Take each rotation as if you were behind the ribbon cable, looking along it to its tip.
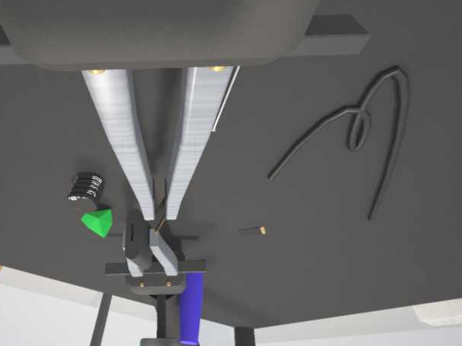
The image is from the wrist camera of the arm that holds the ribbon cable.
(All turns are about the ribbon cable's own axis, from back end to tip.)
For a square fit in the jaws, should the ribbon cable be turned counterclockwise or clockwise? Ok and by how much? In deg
counterclockwise, 28.3 degrees
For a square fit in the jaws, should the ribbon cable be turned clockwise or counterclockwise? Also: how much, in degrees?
counterclockwise, 28.3 degrees
